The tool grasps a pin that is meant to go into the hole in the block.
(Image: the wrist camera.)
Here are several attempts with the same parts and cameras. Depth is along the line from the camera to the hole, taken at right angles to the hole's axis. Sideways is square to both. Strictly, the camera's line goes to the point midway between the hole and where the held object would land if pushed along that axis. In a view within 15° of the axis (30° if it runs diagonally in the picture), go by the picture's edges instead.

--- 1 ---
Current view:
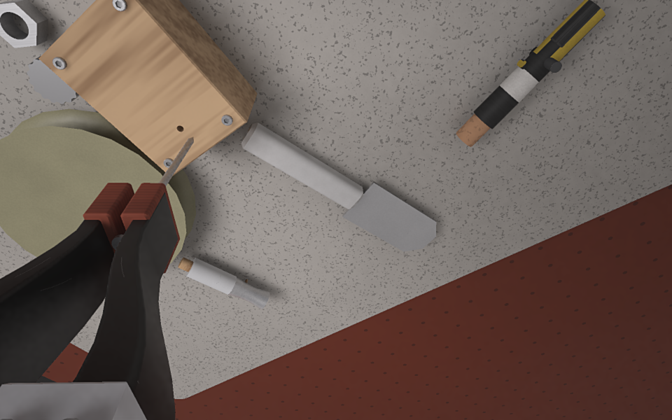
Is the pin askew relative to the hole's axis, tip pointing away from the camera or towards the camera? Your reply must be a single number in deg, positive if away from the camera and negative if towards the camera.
2

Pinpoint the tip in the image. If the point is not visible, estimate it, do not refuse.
(193, 137)

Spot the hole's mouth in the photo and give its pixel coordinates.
(180, 128)

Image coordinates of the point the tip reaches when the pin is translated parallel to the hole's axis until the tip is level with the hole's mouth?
(199, 126)

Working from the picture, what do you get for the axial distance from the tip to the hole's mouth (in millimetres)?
10 mm

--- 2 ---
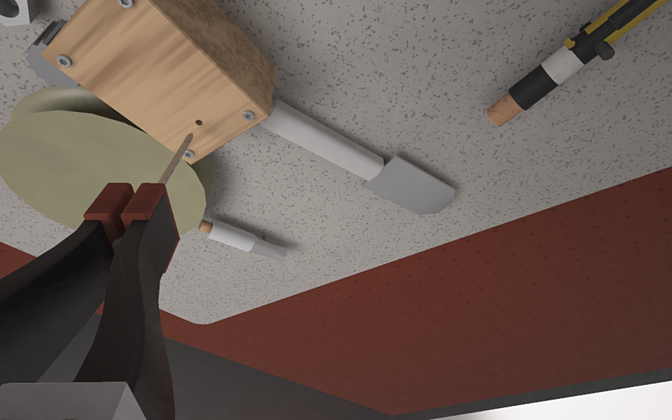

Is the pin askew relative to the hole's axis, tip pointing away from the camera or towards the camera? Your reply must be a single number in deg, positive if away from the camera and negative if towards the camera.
14

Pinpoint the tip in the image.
(192, 132)

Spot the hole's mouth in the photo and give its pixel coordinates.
(199, 122)

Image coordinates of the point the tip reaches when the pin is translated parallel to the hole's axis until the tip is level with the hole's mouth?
(194, 127)

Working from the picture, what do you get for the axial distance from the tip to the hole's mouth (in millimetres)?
3 mm

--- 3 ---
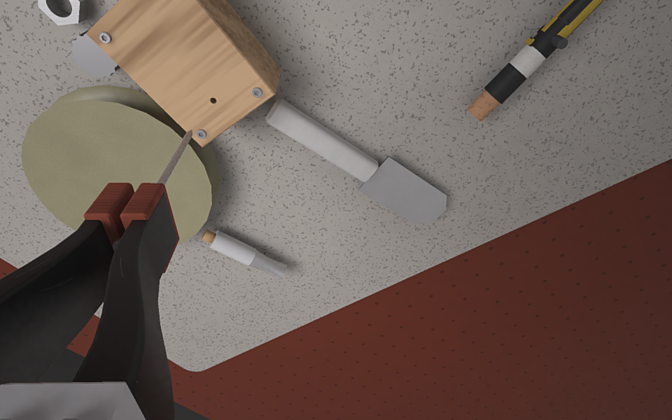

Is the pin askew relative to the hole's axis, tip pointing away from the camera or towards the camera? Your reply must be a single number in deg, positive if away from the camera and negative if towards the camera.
0

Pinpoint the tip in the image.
(191, 130)

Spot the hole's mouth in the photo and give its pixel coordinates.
(213, 100)

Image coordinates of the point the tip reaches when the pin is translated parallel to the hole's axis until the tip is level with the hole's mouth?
(208, 101)

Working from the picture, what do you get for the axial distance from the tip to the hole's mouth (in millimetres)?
28 mm

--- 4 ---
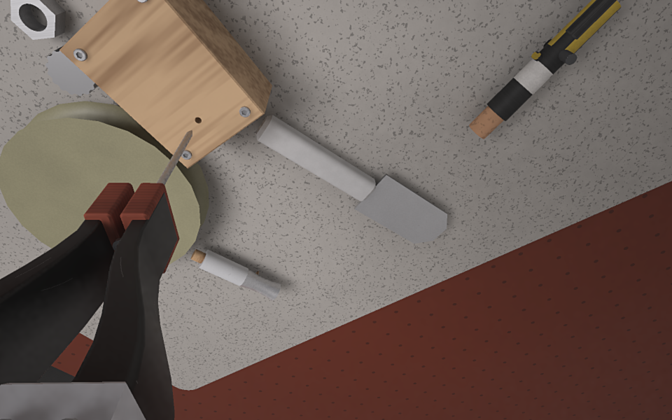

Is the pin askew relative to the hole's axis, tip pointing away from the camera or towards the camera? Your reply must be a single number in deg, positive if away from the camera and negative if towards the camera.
0

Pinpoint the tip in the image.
(191, 130)

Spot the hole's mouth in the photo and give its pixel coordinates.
(198, 120)

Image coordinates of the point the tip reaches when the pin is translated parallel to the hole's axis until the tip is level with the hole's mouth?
(199, 116)

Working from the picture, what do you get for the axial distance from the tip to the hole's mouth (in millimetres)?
13 mm

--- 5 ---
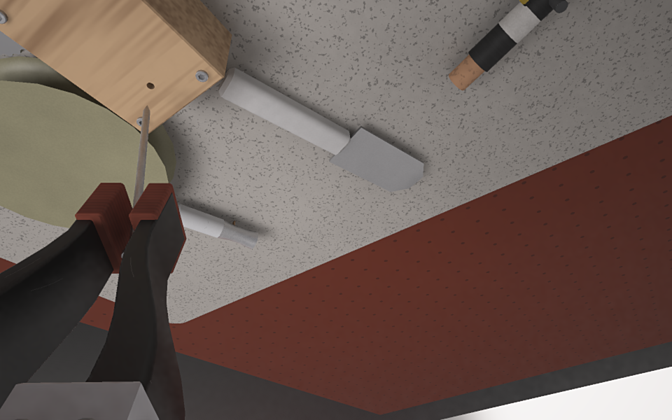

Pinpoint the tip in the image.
(147, 105)

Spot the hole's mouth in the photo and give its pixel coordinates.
(150, 86)

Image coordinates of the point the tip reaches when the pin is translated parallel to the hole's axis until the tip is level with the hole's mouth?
(152, 91)

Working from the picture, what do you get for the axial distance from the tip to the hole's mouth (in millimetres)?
9 mm

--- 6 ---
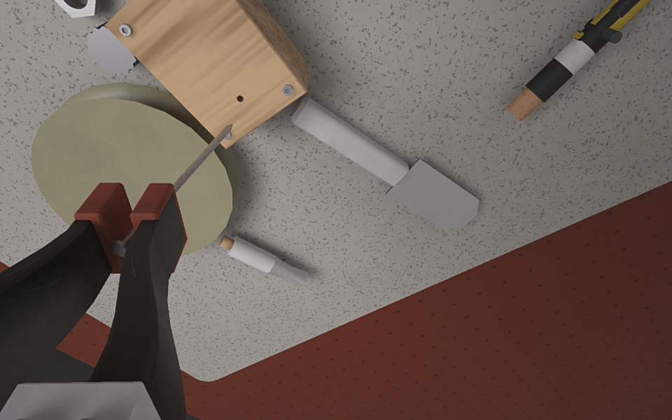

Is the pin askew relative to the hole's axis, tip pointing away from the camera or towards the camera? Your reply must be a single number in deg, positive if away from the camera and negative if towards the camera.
-11

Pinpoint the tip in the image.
(232, 123)

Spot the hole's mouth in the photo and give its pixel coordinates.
(240, 98)

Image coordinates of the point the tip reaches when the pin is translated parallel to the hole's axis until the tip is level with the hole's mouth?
(240, 104)

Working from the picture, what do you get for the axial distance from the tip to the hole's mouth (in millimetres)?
18 mm

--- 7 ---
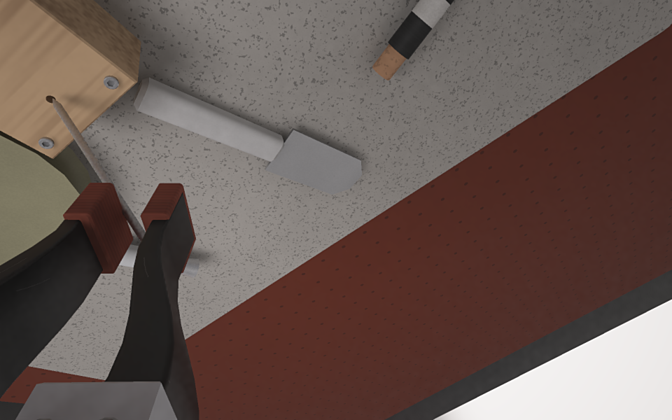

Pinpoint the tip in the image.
(53, 98)

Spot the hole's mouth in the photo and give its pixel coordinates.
(50, 99)

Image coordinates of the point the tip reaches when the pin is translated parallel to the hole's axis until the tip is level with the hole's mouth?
(54, 95)

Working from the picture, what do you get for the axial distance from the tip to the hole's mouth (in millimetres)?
2 mm

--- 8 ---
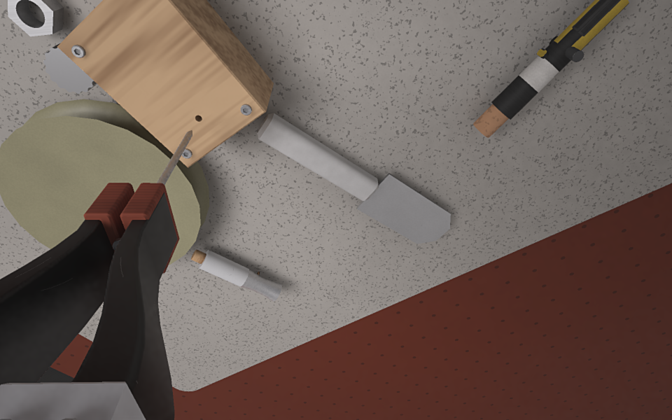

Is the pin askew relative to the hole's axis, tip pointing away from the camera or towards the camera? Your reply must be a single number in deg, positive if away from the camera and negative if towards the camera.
0

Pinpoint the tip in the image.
(191, 130)

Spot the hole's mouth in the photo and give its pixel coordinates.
(198, 118)

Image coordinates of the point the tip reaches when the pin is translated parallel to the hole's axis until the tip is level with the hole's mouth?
(198, 118)

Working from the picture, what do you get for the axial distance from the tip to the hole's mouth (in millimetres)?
11 mm
